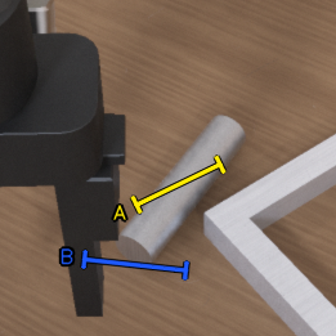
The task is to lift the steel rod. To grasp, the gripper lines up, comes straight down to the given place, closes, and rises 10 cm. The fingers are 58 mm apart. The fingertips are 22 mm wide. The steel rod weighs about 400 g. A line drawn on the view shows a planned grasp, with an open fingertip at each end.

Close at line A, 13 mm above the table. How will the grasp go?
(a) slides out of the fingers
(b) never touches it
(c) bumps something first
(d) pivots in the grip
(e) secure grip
c
